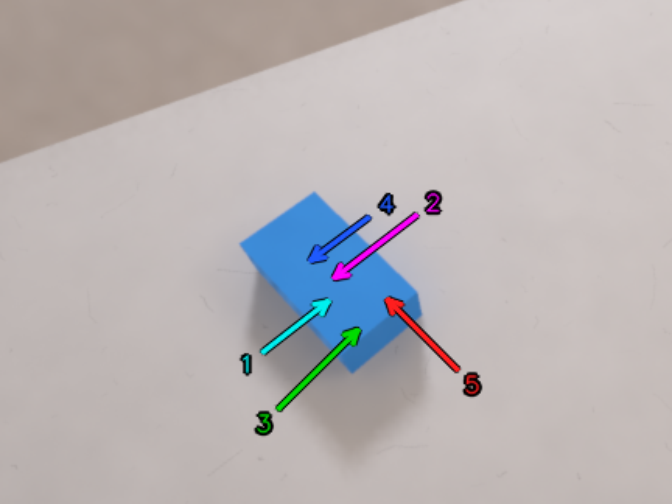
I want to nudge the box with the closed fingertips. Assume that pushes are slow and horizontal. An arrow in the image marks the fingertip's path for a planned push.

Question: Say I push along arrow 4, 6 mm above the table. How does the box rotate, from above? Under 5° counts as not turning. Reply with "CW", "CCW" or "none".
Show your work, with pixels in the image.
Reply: The push goes from (368, 217) to (311, 259).
In the image, it goes mostly left.
The center of mass is at (332, 280). Projected to the push's height, it's at (335, 287).
The push's line passes above the center of mass.
Pushing left, above the center of mass, turns it counterclockwise.
Answer: CCW
